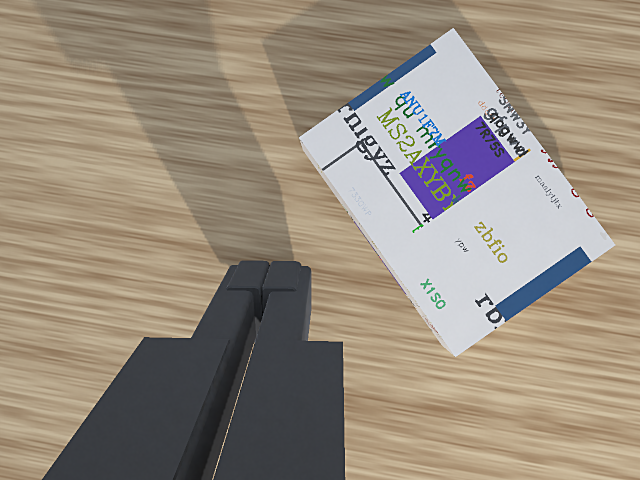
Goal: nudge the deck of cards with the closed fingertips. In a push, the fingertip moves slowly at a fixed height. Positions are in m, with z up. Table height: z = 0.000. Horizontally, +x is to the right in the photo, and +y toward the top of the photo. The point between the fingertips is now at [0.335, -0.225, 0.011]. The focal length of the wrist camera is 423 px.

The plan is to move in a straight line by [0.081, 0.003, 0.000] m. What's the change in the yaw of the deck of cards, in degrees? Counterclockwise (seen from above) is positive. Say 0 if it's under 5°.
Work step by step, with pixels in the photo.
The push goes from [271, 286] to [489, 278].
In the photo, it goes mostly right.
The center of mass is at [447, 194].
The push's line passes below the center of mass.
Pushing right, below the center of mass, turns it counterclockwise.
Answer: 38

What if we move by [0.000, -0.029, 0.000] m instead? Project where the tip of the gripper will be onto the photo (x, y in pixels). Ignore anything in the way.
[271, 364]

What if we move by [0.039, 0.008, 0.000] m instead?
[376, 264]

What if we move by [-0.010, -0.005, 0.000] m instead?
[244, 300]

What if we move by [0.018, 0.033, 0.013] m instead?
[317, 194]
